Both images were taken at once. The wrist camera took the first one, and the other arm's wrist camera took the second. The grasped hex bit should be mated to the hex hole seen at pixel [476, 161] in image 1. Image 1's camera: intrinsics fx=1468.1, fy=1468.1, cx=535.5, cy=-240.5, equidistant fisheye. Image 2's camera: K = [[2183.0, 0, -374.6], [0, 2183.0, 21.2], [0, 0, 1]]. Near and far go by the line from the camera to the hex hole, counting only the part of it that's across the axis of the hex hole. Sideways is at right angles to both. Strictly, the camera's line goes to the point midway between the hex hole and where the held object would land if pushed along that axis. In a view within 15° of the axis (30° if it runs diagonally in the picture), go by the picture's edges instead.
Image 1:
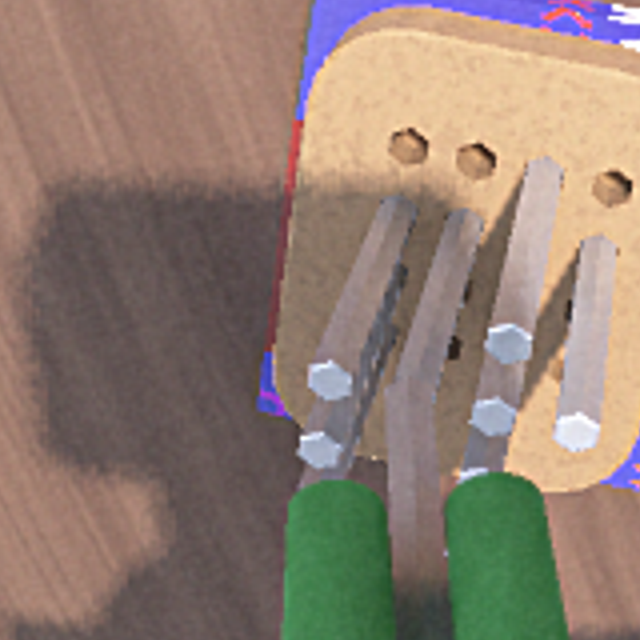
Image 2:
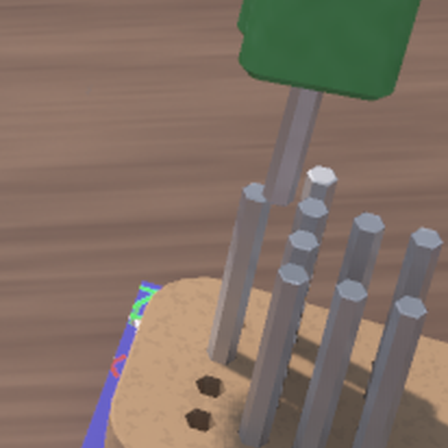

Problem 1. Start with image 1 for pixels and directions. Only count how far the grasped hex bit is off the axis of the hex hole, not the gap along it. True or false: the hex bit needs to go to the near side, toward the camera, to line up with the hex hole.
True
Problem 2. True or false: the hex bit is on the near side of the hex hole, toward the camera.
False
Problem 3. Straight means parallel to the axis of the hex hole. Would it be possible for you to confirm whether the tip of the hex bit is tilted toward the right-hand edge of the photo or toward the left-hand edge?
It is tilted toward the left-hand edge.
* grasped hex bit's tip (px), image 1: (408, 395)
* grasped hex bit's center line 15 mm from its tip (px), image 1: (416, 515)
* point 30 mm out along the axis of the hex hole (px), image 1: (431, 305)
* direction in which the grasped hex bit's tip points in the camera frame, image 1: [-0.11, -0.21, 0.97]
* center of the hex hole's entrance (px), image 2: (210, 386)
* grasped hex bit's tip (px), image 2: (277, 199)
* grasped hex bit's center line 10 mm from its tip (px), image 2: (294, 137)
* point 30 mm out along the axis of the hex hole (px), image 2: (243, 243)
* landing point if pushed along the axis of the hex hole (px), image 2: (231, 392)
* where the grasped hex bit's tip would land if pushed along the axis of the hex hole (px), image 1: (472, 188)
